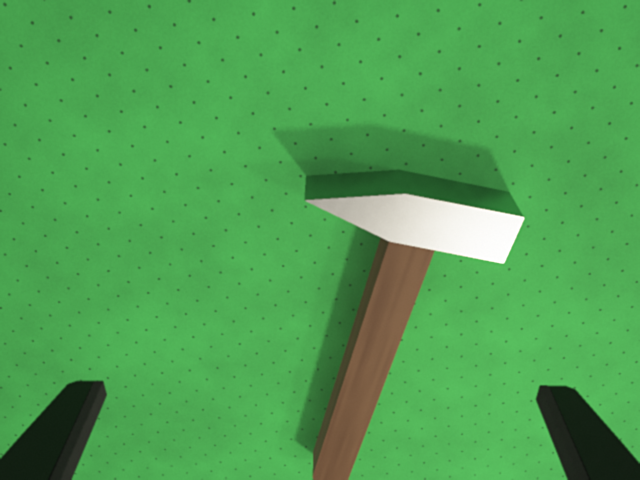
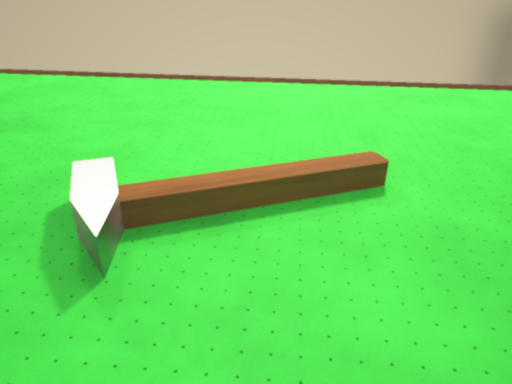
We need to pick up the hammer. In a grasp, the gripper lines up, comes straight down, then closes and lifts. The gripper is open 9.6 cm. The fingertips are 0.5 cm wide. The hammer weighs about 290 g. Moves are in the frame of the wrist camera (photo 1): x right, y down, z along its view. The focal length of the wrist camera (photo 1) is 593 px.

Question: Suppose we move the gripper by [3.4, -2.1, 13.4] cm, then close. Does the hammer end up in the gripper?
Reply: Yes

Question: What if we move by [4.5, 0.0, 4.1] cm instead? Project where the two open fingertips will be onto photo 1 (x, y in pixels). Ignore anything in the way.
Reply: [309, 352] and [639, 355]

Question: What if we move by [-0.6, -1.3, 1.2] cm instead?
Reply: [97, 322] and [492, 326]

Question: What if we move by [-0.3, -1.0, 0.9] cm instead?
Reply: [106, 336] and [511, 340]
